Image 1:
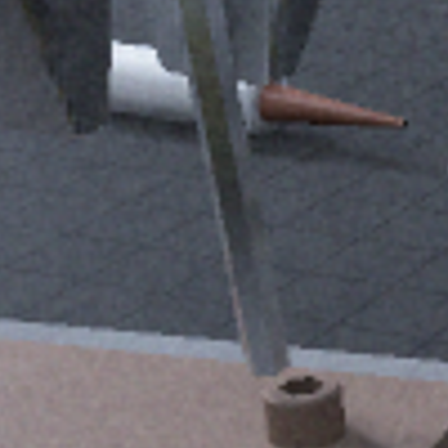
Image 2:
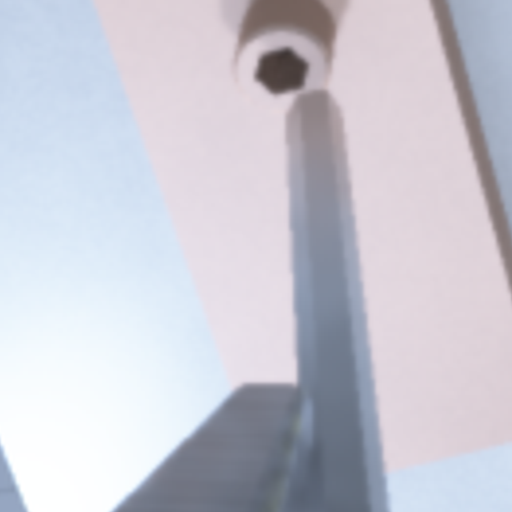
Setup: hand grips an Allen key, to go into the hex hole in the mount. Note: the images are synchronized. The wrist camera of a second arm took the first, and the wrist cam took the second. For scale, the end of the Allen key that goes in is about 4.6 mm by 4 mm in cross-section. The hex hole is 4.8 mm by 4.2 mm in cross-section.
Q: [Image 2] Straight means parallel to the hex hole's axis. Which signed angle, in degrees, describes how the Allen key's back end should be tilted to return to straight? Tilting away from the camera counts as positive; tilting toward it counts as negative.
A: +3°

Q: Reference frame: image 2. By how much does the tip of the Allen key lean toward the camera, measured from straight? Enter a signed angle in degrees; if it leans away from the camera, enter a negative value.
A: -3°

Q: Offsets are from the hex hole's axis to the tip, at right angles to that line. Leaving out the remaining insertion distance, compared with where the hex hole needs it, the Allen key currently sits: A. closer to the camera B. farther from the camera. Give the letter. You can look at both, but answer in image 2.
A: B

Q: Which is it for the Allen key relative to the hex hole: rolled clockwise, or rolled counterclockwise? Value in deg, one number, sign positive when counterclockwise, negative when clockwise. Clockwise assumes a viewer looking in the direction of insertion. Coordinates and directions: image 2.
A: -14

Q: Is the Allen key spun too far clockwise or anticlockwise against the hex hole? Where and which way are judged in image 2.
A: clockwise

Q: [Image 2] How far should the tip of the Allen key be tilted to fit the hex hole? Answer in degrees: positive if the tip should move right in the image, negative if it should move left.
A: +7°
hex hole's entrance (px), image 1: (301, 386)
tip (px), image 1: (269, 368)
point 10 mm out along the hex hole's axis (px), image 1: (292, 297)
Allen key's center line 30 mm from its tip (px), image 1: (216, 100)
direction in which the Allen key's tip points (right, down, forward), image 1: [0.07, 0.84, 0.54]
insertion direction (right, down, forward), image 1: [0.03, 0.90, 0.43]
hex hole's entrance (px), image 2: (281, 71)
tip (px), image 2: (313, 110)
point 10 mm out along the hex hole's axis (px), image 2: (267, 153)
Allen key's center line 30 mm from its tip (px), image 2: (339, 430)
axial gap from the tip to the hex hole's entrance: 2.9 mm
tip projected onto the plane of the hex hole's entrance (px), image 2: (316, 88)
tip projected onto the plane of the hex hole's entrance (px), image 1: (271, 393)
